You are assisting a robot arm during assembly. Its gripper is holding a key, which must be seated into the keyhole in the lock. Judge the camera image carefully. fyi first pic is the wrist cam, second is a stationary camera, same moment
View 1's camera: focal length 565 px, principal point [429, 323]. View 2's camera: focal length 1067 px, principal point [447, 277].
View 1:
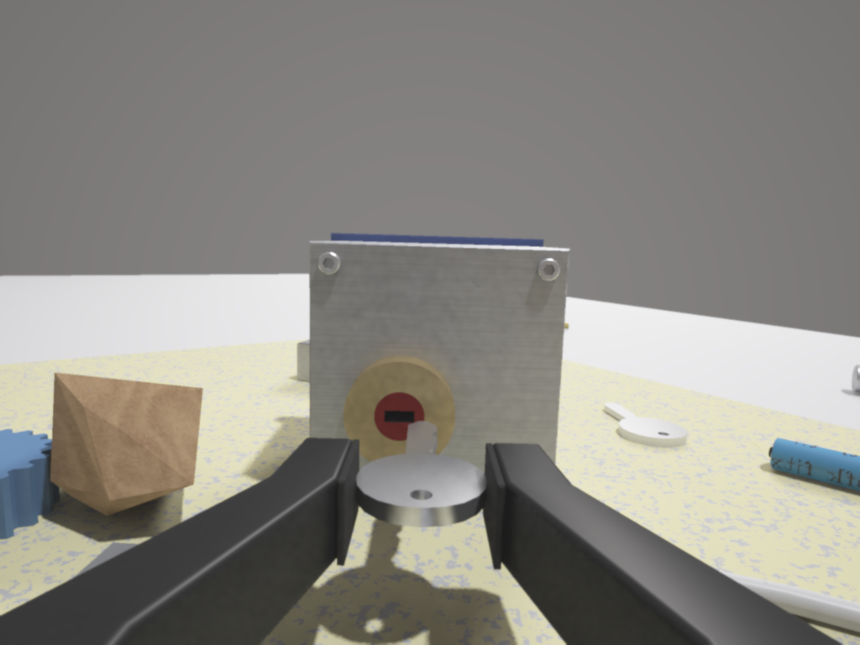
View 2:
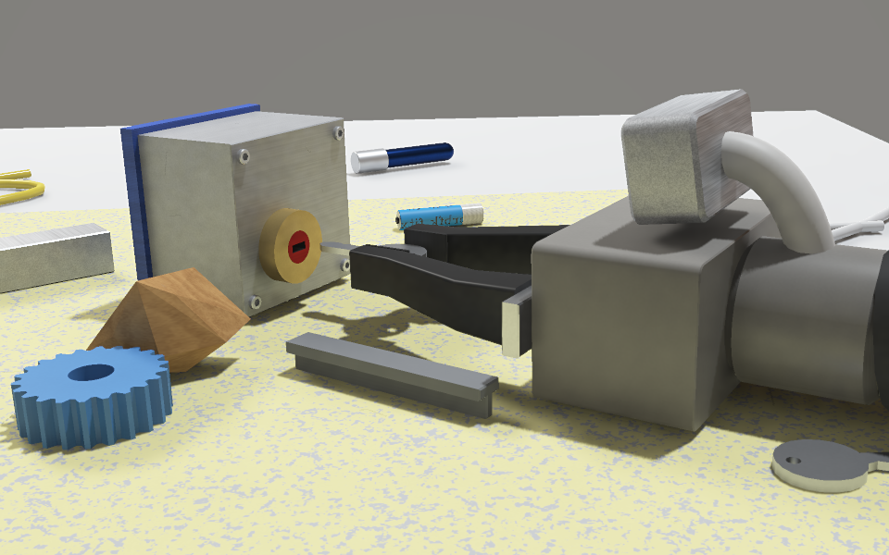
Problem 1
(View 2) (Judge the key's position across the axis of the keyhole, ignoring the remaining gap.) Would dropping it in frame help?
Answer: Yes
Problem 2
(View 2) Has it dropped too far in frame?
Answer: No
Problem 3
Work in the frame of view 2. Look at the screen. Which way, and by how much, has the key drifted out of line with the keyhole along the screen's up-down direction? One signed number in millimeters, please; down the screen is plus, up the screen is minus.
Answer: -1.9 mm
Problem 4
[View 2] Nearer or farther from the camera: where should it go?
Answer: nearer
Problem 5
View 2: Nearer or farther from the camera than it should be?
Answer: farther
